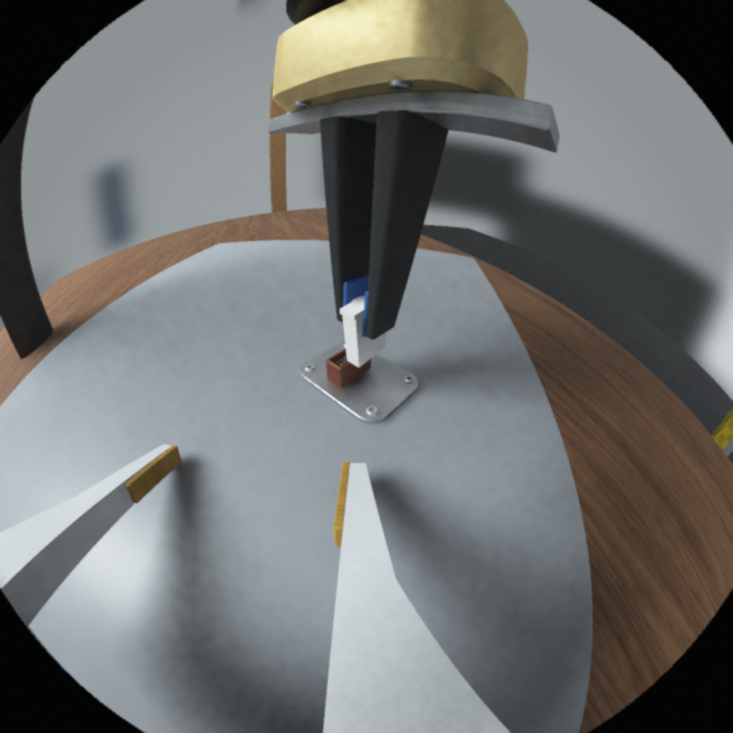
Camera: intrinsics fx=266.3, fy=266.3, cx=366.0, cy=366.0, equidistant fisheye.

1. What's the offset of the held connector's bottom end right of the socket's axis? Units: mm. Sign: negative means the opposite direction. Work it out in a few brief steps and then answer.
Leading end at (367, 354), socket at (349, 354)
Gap along the axis ≈ 2.6 mm
Pushed straight in, it lands at (366, 358)
Its miss has a component of 17.4 px right
Scale that way ≈ 2.32 px/mm
Offset = 17.4 / 2.32 = 7.5 mm
Answer: +7.5
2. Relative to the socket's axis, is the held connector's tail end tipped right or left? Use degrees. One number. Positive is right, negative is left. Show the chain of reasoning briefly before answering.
Leading end at (367, 354)
10 mm back along its center line: (366, 334)
If it were straight, that would be at (368, 333)
The difference has a component of 1.9 px left
At about 2.51 px/mm, that's 1.9 / 2.51 = 0.8 mm
Its tail end leans asin(0.8 / 10) = 5° that way, so its leading end points right
Answer: -5
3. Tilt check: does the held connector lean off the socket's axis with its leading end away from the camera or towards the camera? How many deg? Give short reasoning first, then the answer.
If it were straight, the held connector would be seen about 54° from end-on
It's seen about 50° from end-on
Its tail end leans 54 - 50 = 4° towards the camera, so its leading end points away from the camera
Answer: away, 4 degrees
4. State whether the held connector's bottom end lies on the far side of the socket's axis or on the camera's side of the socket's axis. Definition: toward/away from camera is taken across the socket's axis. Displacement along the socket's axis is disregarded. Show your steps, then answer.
Leading end at (367, 354), socket at (349, 354)
Gap along the axis ≈ 2.6 mm
Pushed straight in, it lands at (366, 358)
Its miss has a component of 4.3 px towards the camera
Scale that way ≈ 1.39 px/mm
Offset = 4.3 / 1.39 = 3.1 mm
Answer: camera's side
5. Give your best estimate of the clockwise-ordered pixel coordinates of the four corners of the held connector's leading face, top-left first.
(347, 361), (374, 341), (385, 347), (359, 368)
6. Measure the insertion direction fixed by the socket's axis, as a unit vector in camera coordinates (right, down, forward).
[-0.04, 0.78, 0.63]
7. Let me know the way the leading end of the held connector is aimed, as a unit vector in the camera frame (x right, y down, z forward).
[0.03, 0.73, 0.68]
